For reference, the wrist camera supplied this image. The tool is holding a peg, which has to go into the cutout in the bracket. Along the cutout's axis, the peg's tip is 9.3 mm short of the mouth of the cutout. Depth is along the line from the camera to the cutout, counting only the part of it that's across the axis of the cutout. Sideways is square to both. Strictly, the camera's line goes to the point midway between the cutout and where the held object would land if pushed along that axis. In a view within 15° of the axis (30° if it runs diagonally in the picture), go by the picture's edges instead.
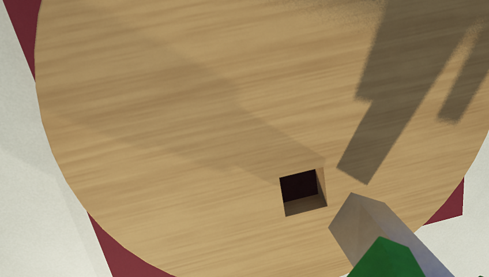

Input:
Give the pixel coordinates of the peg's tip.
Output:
(356, 215)

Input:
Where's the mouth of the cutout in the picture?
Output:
(304, 192)

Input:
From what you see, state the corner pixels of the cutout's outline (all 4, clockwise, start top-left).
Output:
(279, 177), (323, 166), (327, 206), (285, 217)

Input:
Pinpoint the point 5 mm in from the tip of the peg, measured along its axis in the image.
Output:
(366, 228)

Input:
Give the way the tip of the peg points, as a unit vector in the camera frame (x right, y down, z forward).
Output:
[-0.22, -0.44, 0.87]

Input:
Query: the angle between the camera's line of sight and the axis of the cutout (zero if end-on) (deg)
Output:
34°

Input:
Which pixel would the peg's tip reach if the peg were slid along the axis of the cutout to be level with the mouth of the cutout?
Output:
(340, 197)

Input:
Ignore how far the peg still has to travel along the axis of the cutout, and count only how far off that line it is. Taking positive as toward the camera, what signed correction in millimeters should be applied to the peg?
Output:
+8.7 mm

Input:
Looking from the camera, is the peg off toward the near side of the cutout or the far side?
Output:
Far side

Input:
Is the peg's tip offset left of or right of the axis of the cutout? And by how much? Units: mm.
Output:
right, 7.1 mm

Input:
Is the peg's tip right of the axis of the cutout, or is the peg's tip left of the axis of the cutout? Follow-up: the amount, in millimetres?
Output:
right, 7.1 mm

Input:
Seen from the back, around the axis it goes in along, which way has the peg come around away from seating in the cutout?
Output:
Clockwise

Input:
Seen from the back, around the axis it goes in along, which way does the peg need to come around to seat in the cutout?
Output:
Counterclockwise

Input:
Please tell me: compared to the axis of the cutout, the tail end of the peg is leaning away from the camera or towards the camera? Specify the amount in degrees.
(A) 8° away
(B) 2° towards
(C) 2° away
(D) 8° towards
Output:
A
